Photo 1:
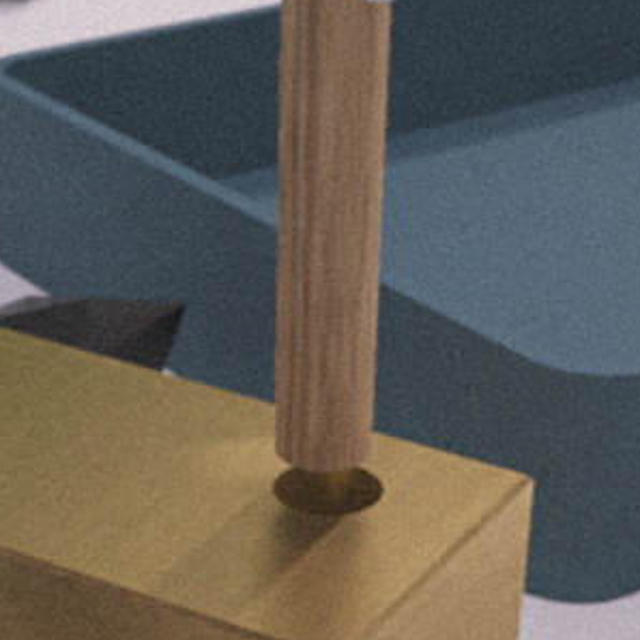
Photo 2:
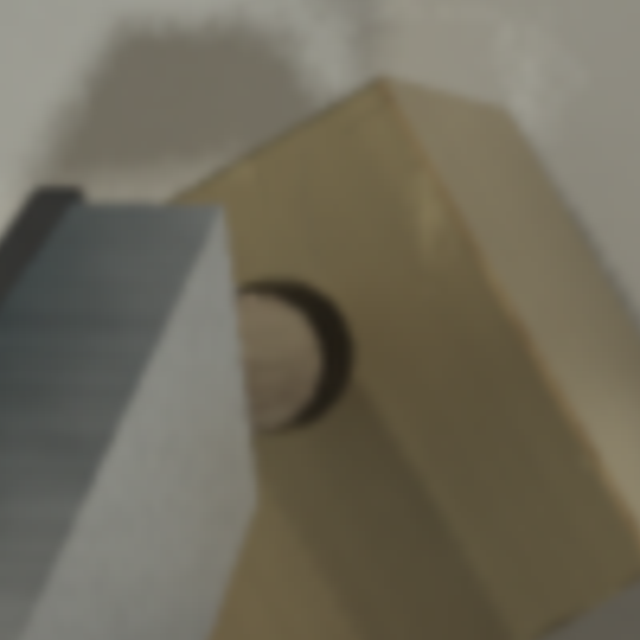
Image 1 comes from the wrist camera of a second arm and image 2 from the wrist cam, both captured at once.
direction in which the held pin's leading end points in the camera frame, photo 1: [-0.02, 0.84, 0.54]
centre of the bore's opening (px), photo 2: [276, 356]
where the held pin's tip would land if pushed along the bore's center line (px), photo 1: [321, 487]
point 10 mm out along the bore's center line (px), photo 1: [332, 360]
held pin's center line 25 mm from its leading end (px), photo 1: [333, 100]
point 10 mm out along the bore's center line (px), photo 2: [215, 362]
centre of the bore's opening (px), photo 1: [328, 488]
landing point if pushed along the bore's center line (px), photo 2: [268, 362]
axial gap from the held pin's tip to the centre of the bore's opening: 3.0 mm
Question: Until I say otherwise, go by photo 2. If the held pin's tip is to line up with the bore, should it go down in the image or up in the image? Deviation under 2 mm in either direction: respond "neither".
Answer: neither
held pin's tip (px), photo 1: [323, 449]
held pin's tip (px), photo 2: [251, 364]
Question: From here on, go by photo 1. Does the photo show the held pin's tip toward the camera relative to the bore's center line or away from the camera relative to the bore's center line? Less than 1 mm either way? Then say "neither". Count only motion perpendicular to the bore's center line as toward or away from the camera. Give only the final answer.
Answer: neither
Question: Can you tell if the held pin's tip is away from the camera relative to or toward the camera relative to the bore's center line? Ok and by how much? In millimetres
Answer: away, 0.2 mm
